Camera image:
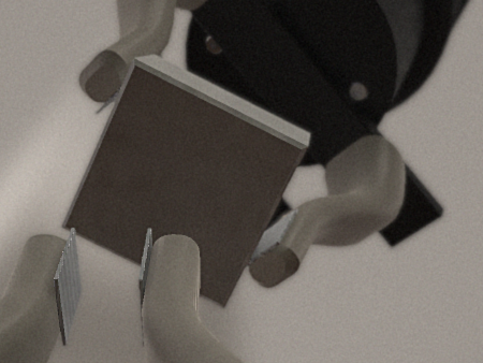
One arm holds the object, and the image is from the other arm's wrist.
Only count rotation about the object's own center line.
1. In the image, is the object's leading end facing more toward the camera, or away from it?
toward
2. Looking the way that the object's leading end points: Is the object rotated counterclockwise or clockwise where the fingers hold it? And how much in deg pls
22.7° clockwise
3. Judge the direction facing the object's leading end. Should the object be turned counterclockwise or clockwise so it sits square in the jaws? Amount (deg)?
22.7° clockwise
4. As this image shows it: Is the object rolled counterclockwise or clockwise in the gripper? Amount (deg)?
22.7° counterclockwise
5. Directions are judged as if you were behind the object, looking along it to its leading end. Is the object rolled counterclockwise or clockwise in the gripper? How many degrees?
22.7° clockwise
